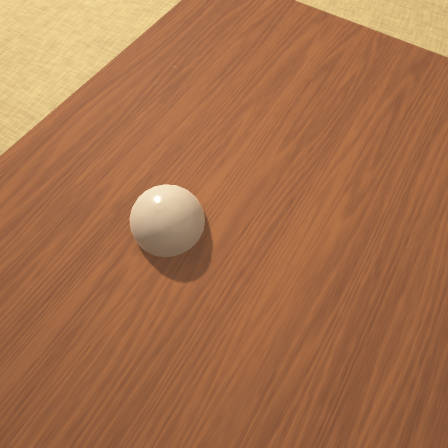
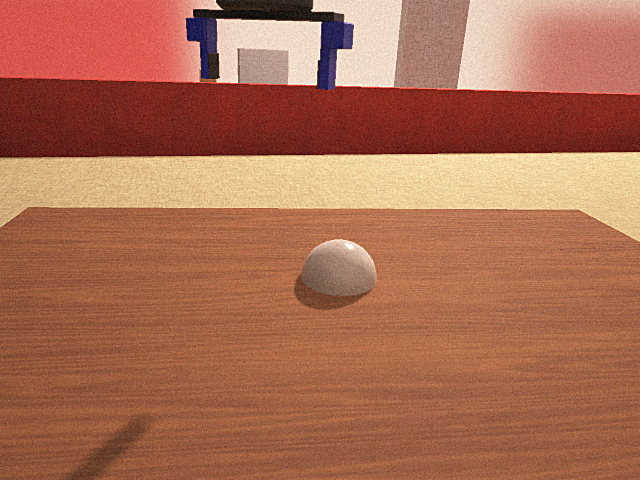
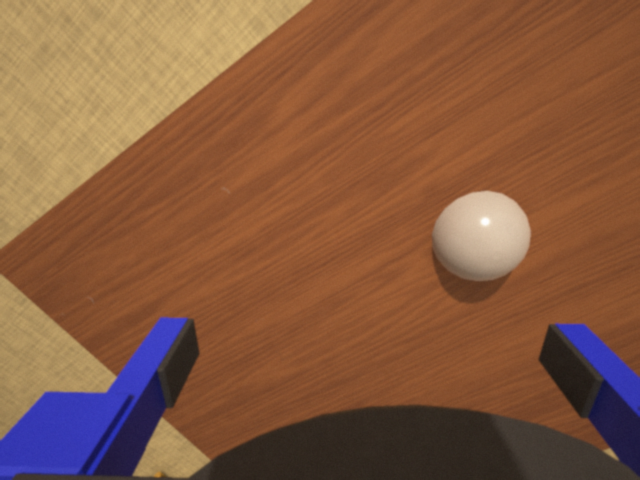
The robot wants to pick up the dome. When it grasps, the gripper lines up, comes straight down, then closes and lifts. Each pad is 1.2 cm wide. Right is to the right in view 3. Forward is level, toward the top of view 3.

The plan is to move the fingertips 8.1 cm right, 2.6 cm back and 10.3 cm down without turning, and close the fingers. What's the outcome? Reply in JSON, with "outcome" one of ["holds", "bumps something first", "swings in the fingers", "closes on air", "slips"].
{"outcome": "closes on air"}

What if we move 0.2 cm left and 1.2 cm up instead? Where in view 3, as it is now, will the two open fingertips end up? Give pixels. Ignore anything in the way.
[173, 367] and [561, 375]

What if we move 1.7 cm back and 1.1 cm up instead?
[192, 410] and [548, 419]

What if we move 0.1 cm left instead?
[193, 335] and [538, 341]

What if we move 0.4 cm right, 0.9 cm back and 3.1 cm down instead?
[239, 302] and [502, 305]
